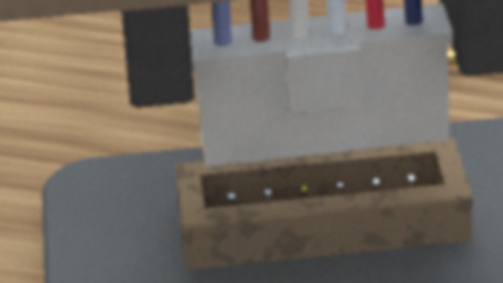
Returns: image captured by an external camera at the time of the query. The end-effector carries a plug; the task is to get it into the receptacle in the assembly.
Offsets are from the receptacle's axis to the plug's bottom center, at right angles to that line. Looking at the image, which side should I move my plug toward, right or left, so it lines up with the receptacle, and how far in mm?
Left, 0.6 mm
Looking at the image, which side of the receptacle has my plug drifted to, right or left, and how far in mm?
Right, 0.6 mm
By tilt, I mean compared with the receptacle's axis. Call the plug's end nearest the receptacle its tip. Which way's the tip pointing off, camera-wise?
Toward the camera.
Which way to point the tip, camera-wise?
Away from the camera.
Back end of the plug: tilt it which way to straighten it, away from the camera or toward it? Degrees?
Toward the camera, 2.4°
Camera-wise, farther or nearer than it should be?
Nearer
